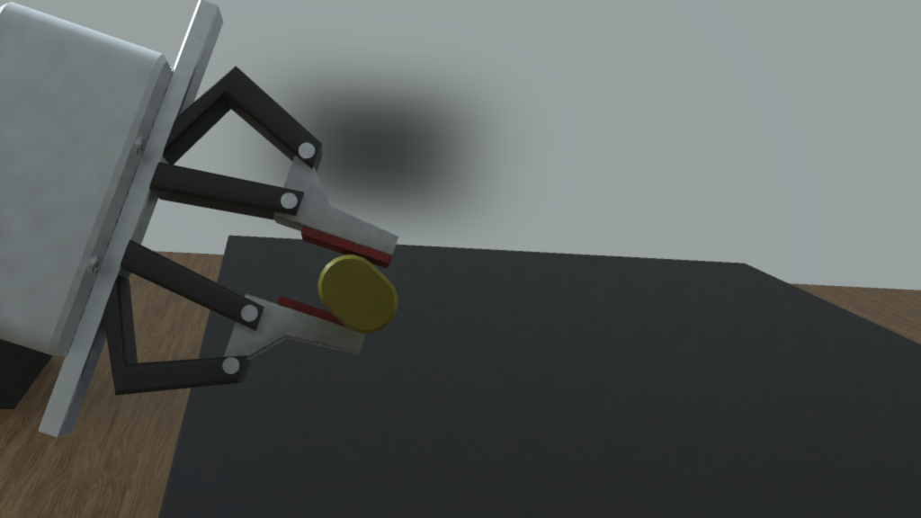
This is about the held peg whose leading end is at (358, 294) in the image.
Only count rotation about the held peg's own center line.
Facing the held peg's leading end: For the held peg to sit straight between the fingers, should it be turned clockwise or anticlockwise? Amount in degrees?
Anticlockwise, 24°
